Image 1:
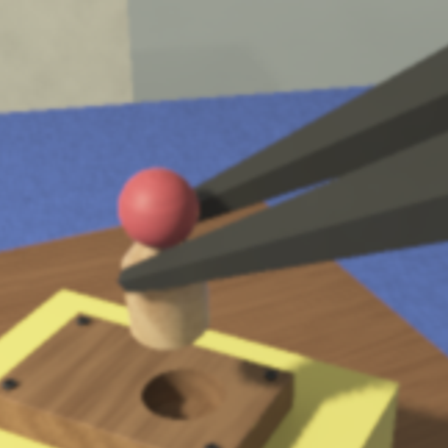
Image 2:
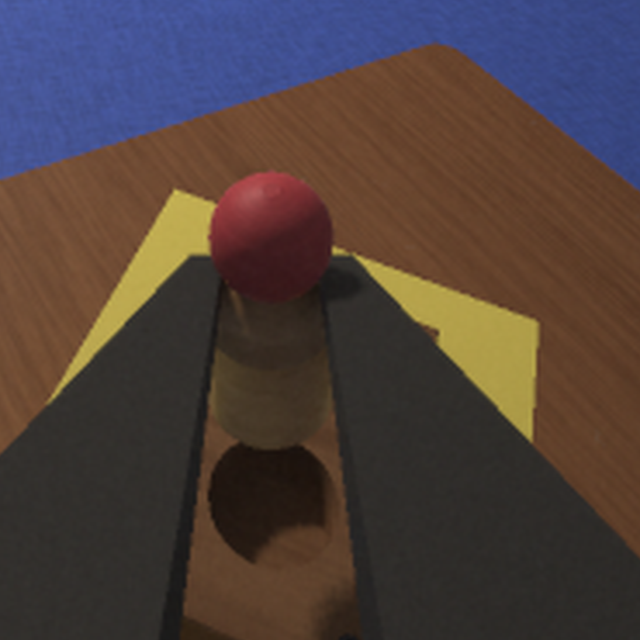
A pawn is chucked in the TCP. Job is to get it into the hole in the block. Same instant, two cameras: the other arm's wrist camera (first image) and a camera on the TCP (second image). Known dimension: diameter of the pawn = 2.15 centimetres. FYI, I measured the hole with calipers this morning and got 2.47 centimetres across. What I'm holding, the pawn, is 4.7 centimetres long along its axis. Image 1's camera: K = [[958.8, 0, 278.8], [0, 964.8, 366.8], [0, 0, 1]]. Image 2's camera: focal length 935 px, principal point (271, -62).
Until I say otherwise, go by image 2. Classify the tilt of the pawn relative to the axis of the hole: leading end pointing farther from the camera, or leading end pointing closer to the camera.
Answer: Farther

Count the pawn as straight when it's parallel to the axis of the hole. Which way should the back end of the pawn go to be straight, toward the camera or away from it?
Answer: Away from the camera, by 3°.

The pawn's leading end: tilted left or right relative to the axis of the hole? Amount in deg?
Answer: Right, 10°

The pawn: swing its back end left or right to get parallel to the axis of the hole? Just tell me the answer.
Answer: Right

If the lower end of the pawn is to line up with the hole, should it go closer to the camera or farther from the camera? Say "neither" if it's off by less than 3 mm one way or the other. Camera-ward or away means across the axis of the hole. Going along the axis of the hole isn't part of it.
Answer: neither

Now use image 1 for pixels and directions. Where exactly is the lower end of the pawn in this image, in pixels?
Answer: (170, 322)

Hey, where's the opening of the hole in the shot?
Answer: (183, 393)

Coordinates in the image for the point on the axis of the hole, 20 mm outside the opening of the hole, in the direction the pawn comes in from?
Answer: (181, 335)

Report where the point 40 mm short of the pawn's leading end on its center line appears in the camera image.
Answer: (158, 199)

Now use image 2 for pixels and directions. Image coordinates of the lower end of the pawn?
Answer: (271, 391)

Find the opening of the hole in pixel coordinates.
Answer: (273, 498)

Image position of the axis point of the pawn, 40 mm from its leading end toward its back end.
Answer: (271, 222)

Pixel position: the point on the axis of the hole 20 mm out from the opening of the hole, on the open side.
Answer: (294, 431)

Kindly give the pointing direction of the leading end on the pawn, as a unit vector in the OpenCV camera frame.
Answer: [0.00, 0.88, 0.48]

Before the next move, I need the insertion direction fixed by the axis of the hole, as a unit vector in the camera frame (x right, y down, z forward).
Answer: [-0.18, 0.87, 0.47]

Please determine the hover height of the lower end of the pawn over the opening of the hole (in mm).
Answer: 27.5 mm

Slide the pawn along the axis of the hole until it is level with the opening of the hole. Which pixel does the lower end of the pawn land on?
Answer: (245, 486)

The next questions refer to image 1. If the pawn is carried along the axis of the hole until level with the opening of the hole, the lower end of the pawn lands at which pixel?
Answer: (173, 404)

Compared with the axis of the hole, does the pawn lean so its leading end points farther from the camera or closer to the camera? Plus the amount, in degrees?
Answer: Farther, 10°

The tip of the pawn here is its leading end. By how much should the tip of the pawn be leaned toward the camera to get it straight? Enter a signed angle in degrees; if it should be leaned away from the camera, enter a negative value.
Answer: 10°
